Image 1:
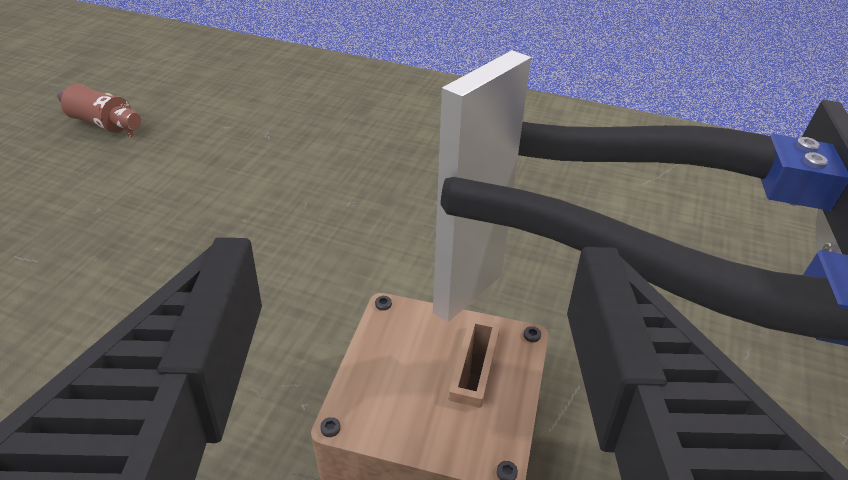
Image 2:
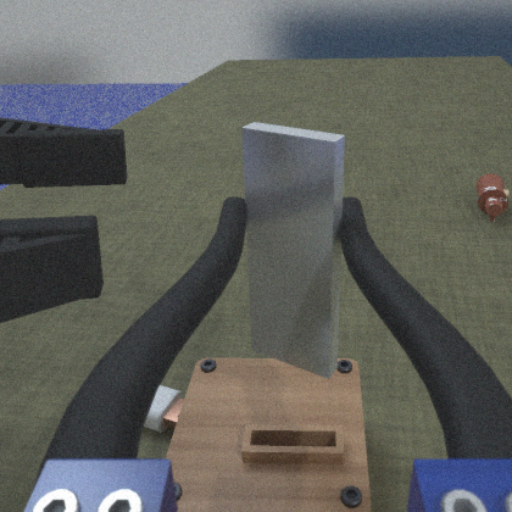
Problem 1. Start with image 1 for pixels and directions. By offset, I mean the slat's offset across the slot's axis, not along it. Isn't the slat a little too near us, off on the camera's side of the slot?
No
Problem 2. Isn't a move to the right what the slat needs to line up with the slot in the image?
Yes
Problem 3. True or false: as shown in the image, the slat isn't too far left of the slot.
False
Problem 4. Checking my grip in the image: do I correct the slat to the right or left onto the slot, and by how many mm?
Right, 4.1 mm
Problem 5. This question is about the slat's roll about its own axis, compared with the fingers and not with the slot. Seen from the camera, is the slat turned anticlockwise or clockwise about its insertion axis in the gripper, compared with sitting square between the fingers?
Clockwise
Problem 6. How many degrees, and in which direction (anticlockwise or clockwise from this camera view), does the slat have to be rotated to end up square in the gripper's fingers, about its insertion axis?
29°, anticlockwise
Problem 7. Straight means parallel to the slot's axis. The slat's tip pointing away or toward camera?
toward
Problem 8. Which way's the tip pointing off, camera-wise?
Toward the camera.
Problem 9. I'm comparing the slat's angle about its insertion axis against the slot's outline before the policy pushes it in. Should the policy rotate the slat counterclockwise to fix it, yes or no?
Yes.
